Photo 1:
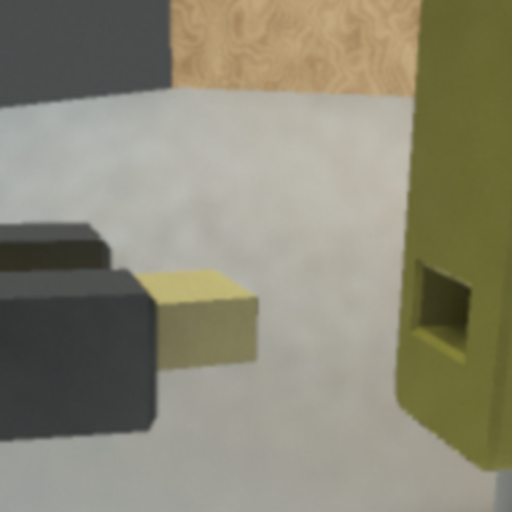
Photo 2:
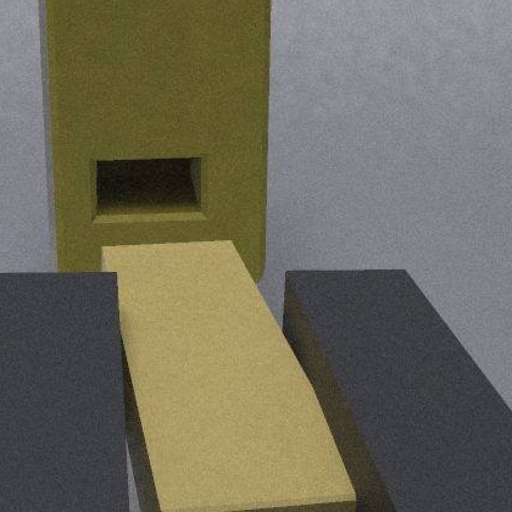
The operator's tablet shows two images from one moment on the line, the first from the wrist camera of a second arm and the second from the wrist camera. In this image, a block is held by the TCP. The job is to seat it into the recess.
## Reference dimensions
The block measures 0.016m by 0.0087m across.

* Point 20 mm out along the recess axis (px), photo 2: [158, 245]
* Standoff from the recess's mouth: 30.2 mm
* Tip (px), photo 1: [236, 313]
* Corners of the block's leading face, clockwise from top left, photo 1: [216, 268], [259, 296], [257, 361], [215, 329]
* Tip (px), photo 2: [165, 274]
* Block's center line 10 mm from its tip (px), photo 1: [166, 319]
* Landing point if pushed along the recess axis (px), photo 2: [150, 182]
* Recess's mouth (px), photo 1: [439, 309]

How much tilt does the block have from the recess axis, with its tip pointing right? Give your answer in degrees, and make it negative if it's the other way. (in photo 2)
-5.2
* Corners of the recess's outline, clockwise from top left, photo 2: [95, 162], [201, 159], [201, 214], [97, 217]
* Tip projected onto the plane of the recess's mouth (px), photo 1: [440, 302]
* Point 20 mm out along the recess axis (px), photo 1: [306, 317]
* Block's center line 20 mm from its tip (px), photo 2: [199, 368]
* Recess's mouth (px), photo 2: [149, 188]

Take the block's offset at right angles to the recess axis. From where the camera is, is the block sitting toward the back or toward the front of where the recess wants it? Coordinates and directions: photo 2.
front

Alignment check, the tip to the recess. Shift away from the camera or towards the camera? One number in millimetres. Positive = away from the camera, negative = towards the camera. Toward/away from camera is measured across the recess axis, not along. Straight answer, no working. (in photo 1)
0.5

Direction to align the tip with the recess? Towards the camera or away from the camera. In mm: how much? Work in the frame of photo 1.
0.5 mm away

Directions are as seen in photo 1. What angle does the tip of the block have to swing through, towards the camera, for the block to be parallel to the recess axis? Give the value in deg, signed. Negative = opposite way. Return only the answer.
5.1

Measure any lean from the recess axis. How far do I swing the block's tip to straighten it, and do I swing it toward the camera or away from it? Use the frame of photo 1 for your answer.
5.1°, toward the camera
